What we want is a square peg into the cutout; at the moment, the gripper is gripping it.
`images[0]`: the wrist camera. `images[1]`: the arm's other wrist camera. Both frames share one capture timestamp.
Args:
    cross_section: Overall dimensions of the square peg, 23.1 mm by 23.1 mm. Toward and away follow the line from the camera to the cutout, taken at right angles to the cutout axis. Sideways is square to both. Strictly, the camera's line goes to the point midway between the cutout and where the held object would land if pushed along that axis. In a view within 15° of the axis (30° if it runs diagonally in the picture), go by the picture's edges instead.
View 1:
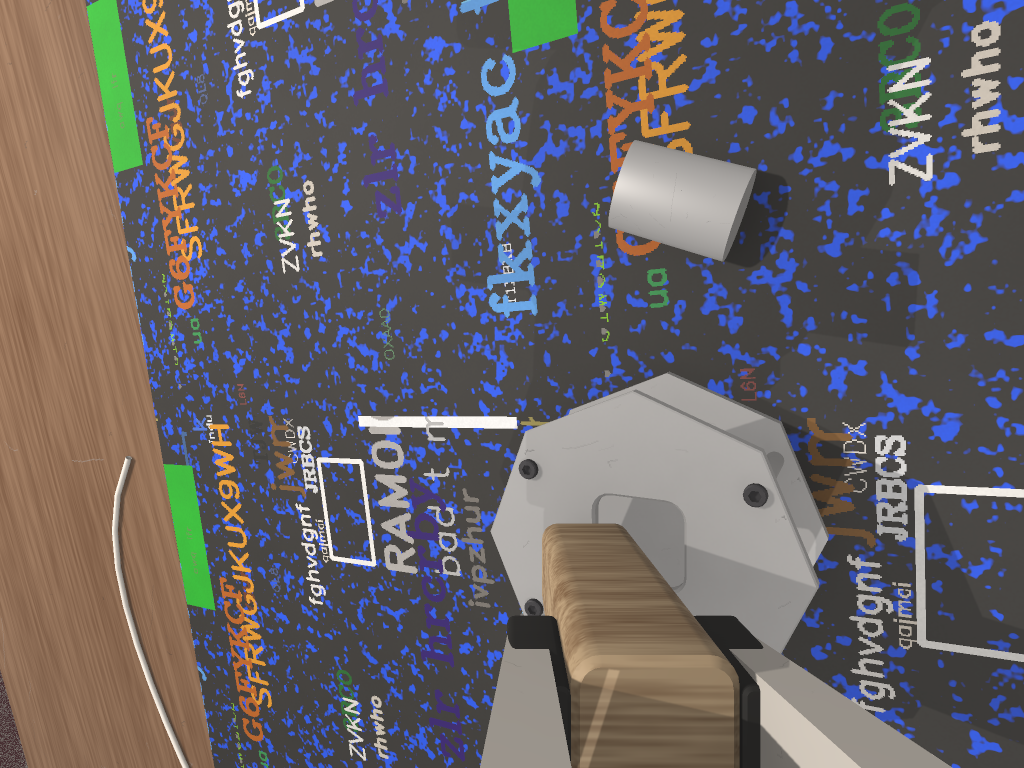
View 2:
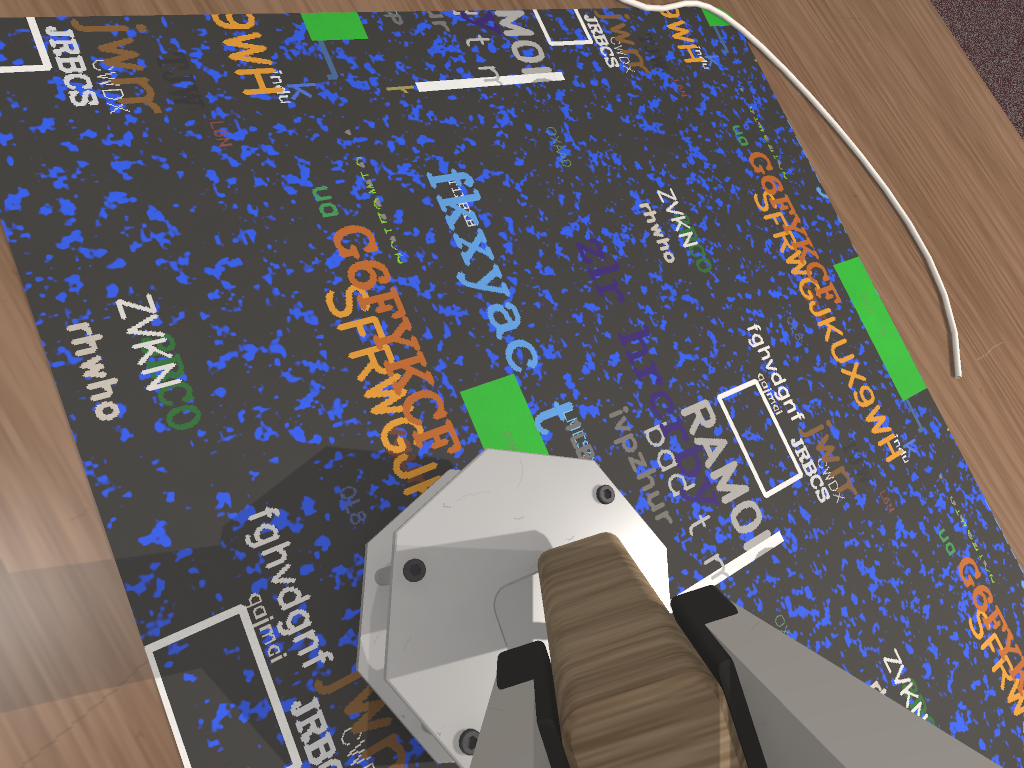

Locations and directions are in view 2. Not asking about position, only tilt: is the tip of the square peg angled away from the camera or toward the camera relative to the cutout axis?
Away
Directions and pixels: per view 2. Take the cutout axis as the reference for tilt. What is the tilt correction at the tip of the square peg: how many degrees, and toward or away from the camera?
25° toward the camera
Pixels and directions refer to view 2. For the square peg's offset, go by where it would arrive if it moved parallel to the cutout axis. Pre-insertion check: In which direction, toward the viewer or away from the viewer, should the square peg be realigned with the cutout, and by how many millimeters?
Toward the viewer, 9.8 mm
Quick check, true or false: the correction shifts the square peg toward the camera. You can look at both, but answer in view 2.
True
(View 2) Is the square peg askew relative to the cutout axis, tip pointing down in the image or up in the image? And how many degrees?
Up, 18°
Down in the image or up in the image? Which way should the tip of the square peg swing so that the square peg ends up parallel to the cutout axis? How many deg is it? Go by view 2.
Down, 18°
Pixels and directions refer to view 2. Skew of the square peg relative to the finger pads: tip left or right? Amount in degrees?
0°
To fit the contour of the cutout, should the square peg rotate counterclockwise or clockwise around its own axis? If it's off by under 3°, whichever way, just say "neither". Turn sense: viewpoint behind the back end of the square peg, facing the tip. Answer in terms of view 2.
neither
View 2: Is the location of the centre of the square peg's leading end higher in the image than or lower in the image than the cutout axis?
Higher
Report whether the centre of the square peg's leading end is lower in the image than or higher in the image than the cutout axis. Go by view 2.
Higher
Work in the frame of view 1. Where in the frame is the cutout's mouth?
(637, 543)
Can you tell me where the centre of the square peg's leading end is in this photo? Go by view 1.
(585, 565)
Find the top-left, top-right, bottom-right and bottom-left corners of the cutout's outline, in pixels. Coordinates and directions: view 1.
(593, 493), (683, 505), (683, 595), (595, 578)
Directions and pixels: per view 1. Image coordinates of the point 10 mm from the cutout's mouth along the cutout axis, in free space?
(625, 558)
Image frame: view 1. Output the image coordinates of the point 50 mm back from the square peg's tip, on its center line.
(613, 636)
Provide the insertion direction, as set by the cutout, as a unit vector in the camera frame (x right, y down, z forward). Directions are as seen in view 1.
[0.48, -0.16, 0.86]
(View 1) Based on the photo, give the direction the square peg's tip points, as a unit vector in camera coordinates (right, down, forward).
[0.00, 0.00, 1.00]
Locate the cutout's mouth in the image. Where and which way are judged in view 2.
(545, 621)
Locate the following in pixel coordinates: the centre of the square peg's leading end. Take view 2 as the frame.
(587, 581)
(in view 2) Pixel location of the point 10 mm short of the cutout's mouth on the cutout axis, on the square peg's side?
(563, 621)
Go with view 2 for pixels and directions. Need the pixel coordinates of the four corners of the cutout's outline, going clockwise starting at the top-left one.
(490, 594), (566, 560), (598, 647), (523, 687)
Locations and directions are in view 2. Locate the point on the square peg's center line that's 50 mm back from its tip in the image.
(616, 658)
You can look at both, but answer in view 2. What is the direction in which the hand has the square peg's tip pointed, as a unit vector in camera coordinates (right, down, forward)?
[0.00, 0.00, 1.00]
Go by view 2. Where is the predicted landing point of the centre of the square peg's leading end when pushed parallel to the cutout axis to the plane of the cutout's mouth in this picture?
(575, 582)
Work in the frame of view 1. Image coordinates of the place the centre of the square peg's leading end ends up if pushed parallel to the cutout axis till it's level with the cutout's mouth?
(594, 556)
